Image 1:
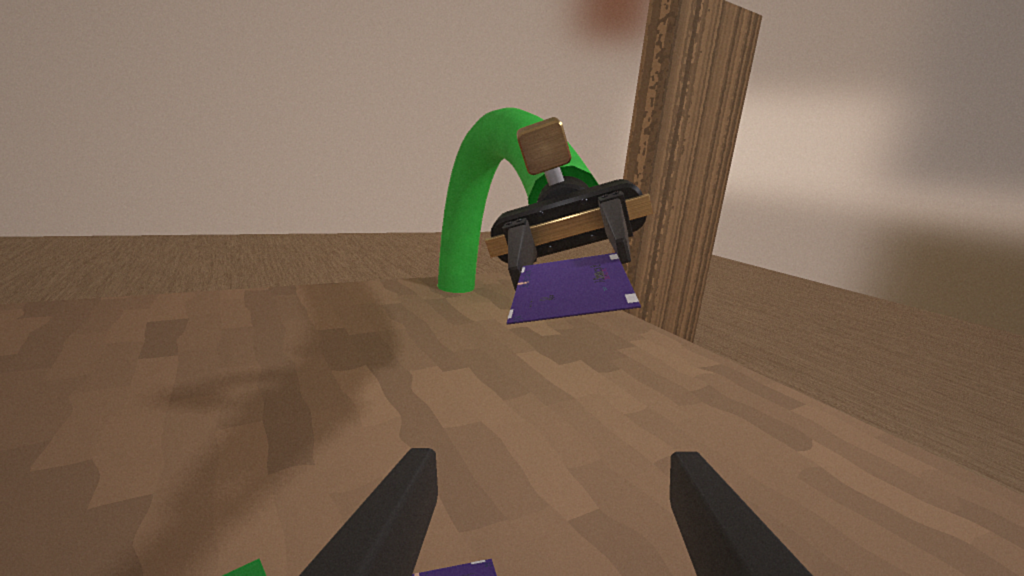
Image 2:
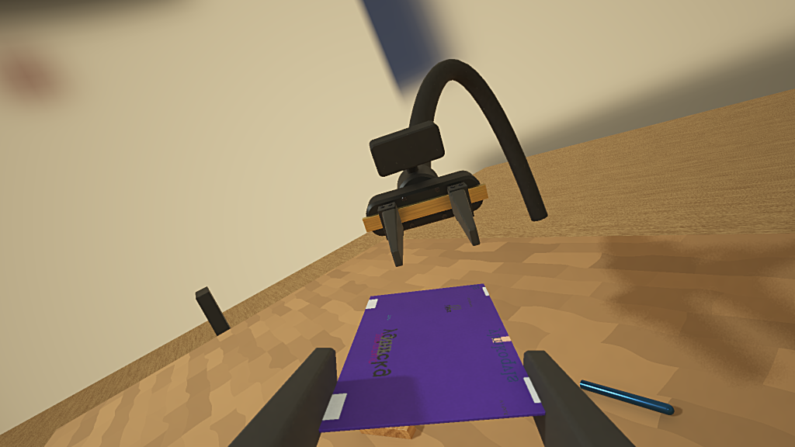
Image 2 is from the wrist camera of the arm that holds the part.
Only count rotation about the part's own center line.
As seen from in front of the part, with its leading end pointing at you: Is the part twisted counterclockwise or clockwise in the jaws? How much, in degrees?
6.7° clockwise
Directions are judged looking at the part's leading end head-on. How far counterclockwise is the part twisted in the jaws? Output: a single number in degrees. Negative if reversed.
-6.7
